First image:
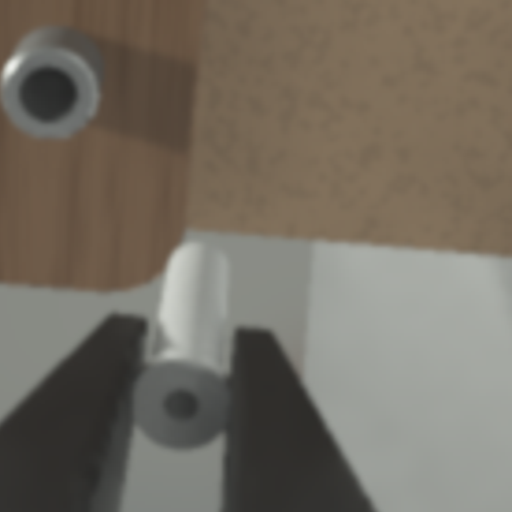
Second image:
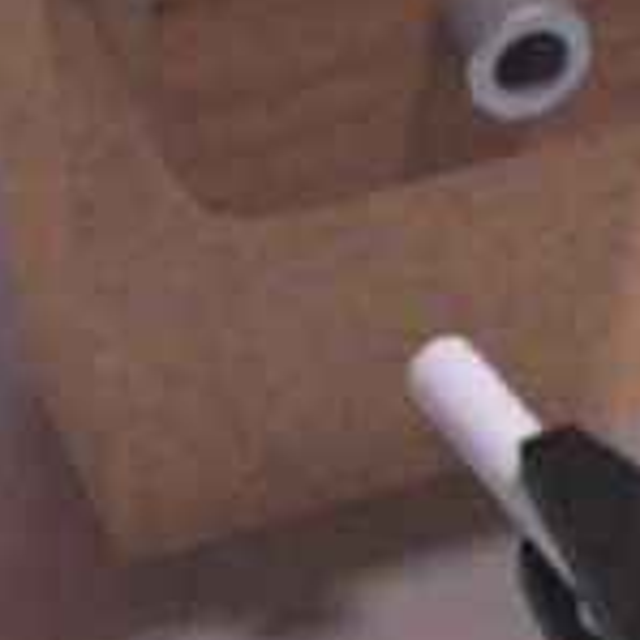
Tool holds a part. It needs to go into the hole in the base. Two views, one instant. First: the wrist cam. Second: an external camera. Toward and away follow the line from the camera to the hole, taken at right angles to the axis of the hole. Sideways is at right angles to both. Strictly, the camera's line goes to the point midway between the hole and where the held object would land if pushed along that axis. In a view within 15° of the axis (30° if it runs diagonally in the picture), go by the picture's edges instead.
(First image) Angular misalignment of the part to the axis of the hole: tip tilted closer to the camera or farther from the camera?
farther
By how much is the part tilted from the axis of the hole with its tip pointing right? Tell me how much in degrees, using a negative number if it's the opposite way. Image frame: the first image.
3
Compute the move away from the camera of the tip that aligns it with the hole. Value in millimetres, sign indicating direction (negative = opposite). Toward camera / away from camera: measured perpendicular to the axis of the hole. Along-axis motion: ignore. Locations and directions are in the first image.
-12
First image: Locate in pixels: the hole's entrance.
(48, 95)
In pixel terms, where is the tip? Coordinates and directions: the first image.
(198, 270)
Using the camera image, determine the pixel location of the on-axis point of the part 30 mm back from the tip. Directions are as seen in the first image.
(182, 392)
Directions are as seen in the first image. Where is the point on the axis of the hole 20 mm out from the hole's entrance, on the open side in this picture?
(22, 166)
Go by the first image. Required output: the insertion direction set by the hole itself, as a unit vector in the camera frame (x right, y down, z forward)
[-0.06, -0.48, 0.87]
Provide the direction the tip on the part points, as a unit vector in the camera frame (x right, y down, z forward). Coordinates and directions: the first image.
[-0.04, -0.36, 0.93]
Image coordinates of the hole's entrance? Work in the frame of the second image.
(531, 65)
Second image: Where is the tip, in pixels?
(440, 369)
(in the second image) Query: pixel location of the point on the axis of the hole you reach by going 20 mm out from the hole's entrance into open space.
(629, 212)
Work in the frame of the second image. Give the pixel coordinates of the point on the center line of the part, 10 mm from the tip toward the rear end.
(498, 438)
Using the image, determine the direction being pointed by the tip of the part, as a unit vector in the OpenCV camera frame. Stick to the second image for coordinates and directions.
[-0.54, -0.69, 0.48]
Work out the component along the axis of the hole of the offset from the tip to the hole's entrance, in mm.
13 mm
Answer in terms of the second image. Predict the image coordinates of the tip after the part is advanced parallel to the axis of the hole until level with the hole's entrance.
(384, 275)
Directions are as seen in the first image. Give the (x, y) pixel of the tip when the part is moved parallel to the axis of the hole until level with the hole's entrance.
(201, 218)
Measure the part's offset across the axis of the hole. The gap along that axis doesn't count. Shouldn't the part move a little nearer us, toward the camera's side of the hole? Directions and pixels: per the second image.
Yes
